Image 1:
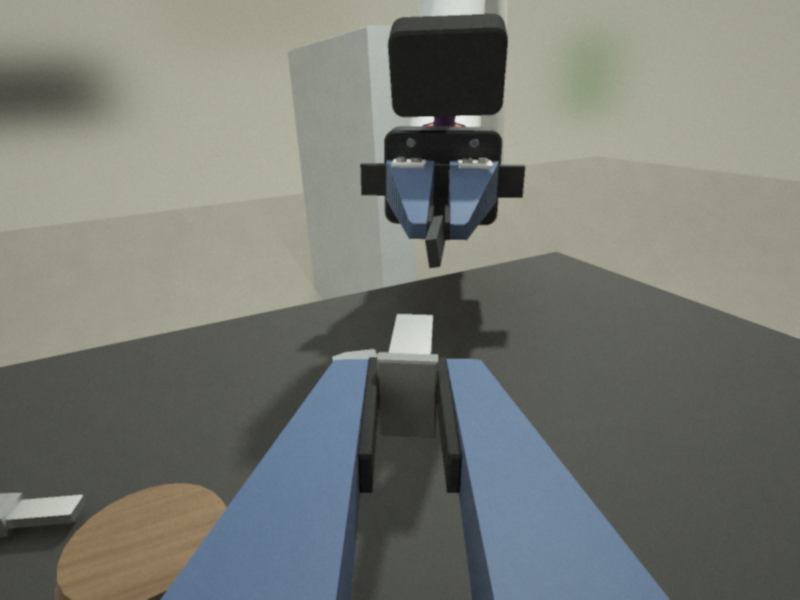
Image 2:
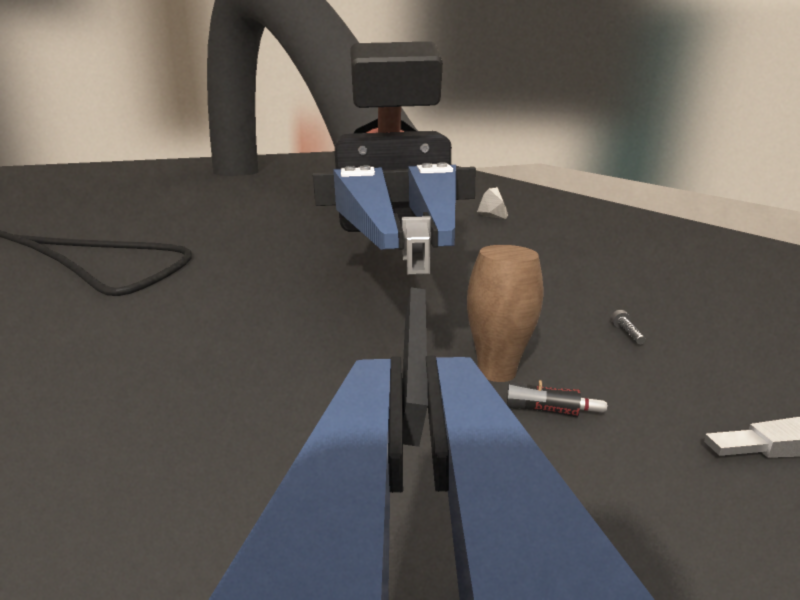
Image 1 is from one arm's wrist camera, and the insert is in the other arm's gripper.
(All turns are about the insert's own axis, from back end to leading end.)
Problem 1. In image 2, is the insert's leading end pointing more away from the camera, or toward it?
away
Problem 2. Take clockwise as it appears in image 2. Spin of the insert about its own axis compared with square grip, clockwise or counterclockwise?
clockwise
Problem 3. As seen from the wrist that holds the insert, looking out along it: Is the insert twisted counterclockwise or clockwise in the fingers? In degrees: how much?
clockwise, 10 deg
